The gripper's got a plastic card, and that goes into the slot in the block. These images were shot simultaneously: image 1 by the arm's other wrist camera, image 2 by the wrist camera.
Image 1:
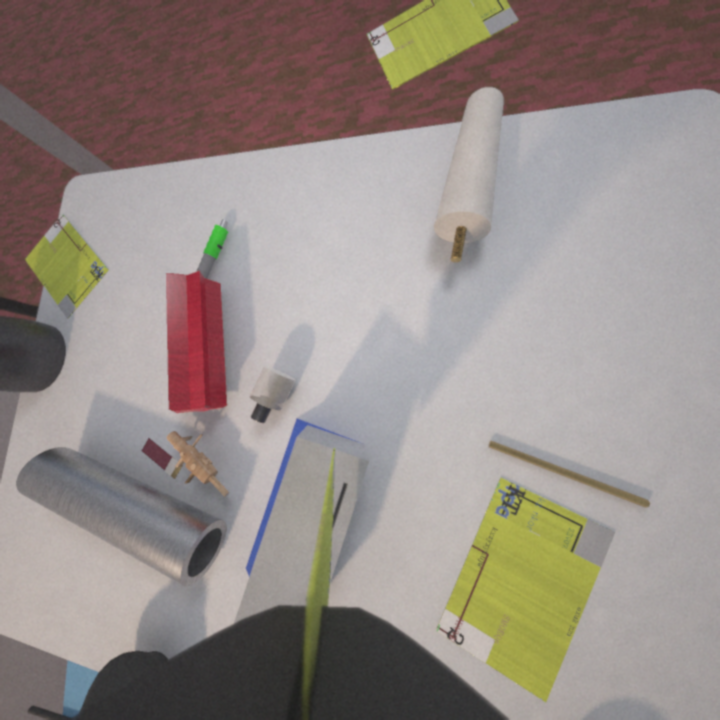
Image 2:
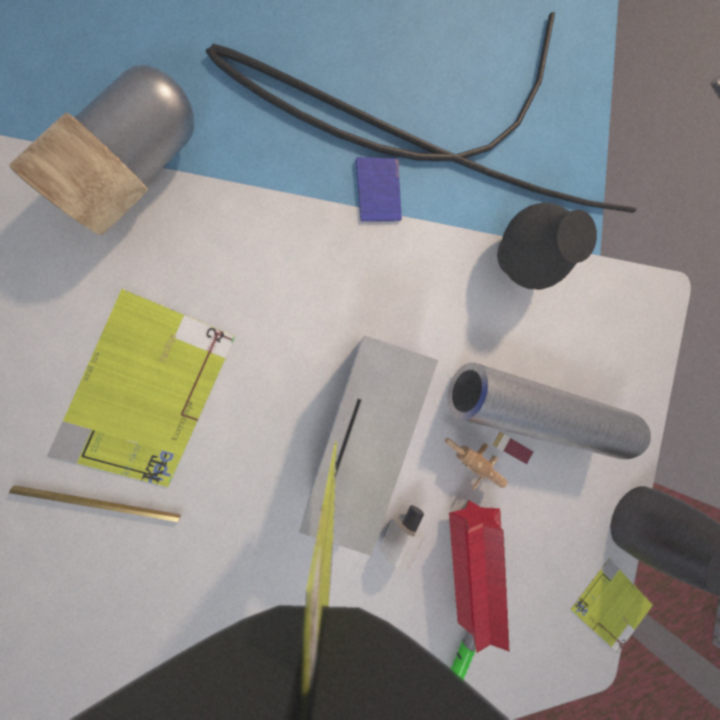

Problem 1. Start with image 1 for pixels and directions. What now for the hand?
Tilt the plastic card's rear end 2° toward the viewer, pivoting on its tip. Roll it 16° clockwise, as seen from its rear end. Move the plastic card 0.6 mm to the left and 17.9 mm away from the viewer. Then guide it straight in.
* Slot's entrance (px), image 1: (326, 541)
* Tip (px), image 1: (332, 511)
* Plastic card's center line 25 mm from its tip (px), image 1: (328, 544)
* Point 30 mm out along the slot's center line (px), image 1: (321, 584)
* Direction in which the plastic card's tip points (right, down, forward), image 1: [-0.02, 0.02, 1.00]
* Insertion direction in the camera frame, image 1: [-0.02, 0.06, 1.00]
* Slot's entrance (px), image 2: (340, 455)
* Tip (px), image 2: (333, 504)
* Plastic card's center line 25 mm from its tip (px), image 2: (329, 537)
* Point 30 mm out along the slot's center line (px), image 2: (338, 483)
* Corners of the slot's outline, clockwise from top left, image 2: (357, 399), (361, 400), (324, 511), (320, 510)
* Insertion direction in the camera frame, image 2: [-0.01, -0.04, 1.00]
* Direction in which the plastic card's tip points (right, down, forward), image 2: [-0.01, 0.00, 1.00]
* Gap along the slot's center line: 10.2 mm
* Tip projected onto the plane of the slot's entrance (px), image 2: (334, 493)
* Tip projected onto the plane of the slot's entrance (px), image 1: (333, 501)
